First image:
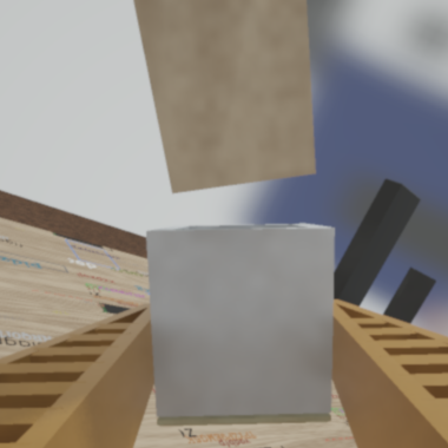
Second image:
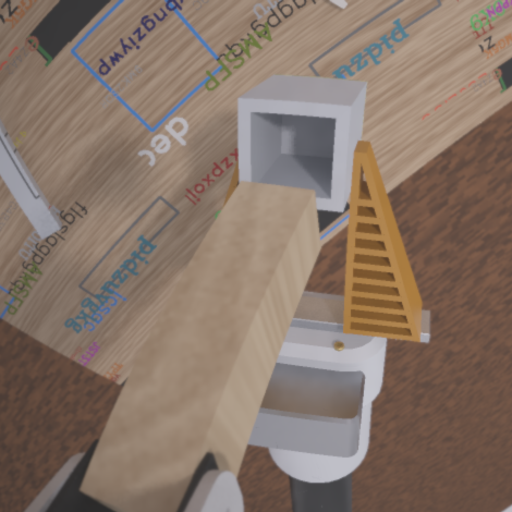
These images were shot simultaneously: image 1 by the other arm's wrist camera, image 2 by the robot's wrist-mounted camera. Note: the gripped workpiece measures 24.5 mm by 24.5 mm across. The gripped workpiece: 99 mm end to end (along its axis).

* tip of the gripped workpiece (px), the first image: (239, 171)
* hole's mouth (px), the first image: (240, 226)
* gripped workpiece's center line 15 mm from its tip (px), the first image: (229, 87)
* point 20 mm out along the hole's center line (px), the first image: (238, 139)
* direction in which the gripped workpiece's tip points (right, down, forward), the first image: [0.12, 0.90, 0.42]
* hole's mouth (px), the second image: (291, 156)
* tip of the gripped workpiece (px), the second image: (282, 215)
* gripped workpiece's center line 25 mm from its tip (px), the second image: (252, 273)
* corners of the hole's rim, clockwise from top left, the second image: (250, 111), (336, 118), (330, 199), (251, 191)
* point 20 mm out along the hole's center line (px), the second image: (273, 180)
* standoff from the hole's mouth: 11 mm
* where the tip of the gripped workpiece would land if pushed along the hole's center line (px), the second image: (290, 200)
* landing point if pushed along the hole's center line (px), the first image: (241, 228)

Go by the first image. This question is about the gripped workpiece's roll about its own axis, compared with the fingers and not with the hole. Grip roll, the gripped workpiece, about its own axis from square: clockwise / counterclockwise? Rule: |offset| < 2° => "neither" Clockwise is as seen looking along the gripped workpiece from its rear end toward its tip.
clockwise

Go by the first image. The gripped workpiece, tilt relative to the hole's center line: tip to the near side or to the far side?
far side

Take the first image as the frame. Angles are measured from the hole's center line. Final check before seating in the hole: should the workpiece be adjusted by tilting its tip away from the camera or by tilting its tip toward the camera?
It should be adjusted by tilting its tip 15° toward the camera.

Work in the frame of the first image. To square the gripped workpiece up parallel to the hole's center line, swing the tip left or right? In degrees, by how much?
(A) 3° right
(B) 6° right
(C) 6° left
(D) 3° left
C

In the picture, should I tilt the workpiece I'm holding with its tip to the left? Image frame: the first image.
Yes

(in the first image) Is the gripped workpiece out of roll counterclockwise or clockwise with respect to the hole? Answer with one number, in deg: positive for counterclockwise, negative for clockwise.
+2

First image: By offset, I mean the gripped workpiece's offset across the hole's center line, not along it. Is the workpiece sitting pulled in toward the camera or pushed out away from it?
Pulled in toward the camera, 16 mm.
